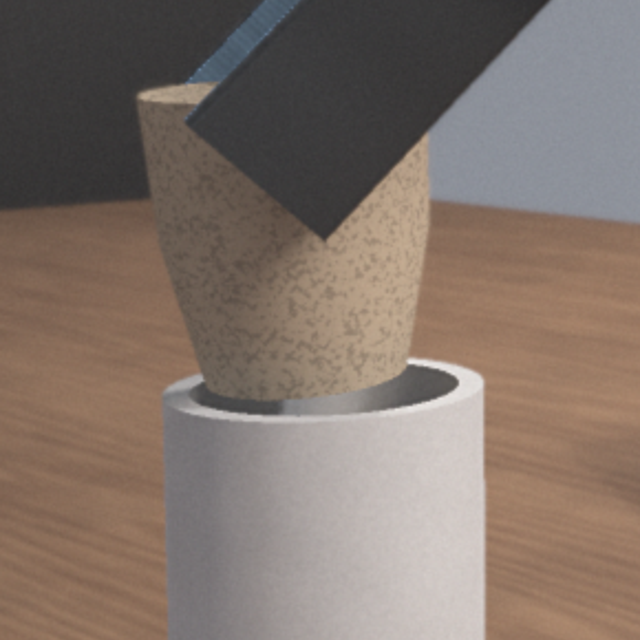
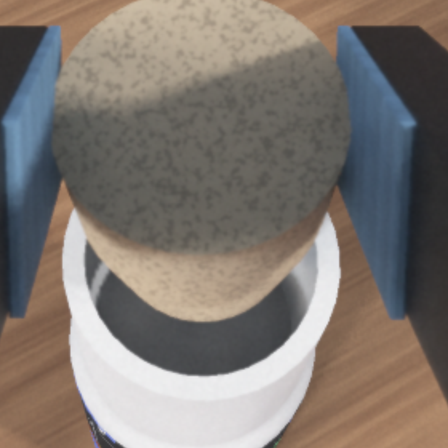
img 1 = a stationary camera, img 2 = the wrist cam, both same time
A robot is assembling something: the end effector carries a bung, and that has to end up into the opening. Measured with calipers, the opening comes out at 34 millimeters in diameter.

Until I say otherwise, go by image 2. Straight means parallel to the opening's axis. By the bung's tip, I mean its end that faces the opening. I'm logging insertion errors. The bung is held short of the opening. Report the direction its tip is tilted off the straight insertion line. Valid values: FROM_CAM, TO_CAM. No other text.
TO_CAM

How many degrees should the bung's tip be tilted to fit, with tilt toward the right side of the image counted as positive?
-2.8°

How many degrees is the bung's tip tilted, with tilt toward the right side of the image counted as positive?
2.8°

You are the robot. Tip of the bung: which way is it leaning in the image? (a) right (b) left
a

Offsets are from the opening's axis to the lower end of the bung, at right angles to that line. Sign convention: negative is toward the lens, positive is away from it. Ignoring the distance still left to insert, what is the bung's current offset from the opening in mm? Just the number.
2.4
